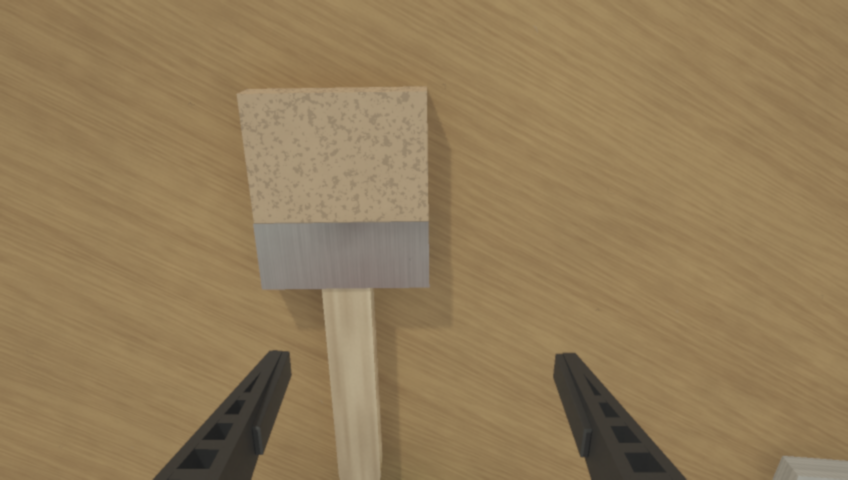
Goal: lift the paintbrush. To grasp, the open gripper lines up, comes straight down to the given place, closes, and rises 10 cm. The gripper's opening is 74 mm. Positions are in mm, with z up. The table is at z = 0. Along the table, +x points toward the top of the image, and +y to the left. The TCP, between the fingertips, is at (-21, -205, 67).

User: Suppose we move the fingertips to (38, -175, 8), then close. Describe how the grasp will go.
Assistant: It's held firmly, and lifts cleanly.
